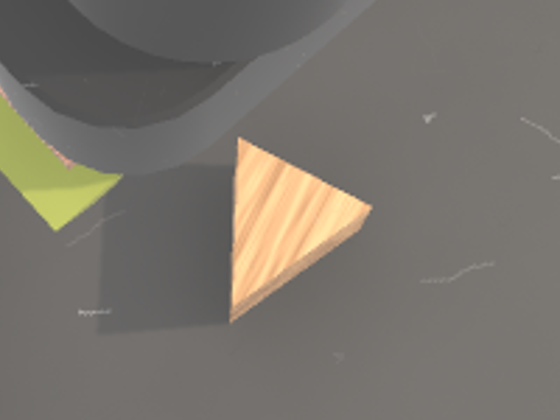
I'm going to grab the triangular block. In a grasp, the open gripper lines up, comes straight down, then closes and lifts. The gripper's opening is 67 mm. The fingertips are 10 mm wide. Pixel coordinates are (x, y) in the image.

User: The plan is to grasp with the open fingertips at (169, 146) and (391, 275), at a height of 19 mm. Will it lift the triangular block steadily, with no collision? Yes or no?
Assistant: Yes
